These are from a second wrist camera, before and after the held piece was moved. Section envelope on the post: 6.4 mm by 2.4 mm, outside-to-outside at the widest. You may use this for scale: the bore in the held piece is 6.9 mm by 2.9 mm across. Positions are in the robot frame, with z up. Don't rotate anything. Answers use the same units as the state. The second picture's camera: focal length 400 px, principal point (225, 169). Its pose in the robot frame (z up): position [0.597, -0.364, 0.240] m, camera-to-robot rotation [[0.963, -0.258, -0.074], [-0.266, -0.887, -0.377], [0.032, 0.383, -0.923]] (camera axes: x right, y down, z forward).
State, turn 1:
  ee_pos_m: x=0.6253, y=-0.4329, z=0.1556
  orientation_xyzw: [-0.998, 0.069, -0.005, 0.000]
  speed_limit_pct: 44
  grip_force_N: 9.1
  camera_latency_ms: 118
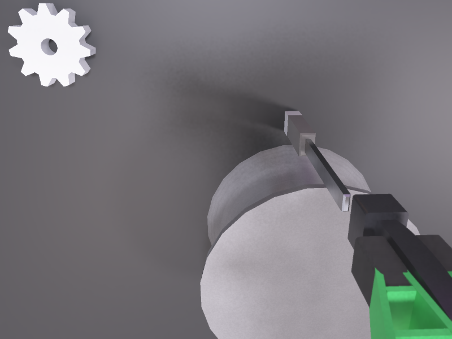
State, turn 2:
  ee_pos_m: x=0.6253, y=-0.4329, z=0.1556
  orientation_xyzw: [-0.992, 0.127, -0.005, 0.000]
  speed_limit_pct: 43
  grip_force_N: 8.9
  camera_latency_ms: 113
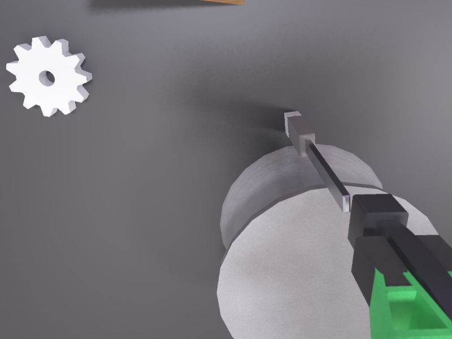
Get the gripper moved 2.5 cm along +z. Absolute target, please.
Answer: x=0.6253, y=-0.4329, z=0.1806
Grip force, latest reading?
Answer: 8.9 N
